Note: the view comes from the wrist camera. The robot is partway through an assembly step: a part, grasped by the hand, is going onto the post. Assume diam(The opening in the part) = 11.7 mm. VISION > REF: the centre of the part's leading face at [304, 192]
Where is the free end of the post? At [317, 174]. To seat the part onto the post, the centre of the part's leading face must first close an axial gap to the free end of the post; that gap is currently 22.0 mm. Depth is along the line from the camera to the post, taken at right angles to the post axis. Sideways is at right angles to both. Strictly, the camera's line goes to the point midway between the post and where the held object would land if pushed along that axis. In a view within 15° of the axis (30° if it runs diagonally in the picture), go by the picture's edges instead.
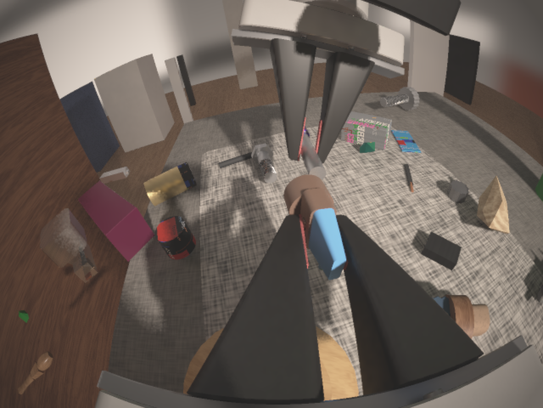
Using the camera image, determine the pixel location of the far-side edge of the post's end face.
[319, 181]

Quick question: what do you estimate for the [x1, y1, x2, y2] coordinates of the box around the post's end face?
[308, 166, 326, 181]

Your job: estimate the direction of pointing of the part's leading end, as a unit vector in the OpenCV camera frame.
[-0.16, -0.63, 0.76]

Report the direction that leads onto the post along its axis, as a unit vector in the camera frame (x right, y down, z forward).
[-0.07, -0.63, 0.77]

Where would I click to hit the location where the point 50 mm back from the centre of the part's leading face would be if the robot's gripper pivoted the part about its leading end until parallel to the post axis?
[326, 269]

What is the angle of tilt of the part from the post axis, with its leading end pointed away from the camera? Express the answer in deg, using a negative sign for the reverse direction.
-2

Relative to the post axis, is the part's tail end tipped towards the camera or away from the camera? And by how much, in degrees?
away, 2°

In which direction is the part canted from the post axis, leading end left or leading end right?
left

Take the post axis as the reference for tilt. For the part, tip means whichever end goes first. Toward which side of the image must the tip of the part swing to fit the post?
Right

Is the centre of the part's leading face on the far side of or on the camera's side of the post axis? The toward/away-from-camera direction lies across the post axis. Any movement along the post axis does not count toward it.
camera's side

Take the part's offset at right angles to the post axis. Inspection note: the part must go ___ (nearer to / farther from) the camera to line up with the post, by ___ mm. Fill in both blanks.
Farther from, 7 mm
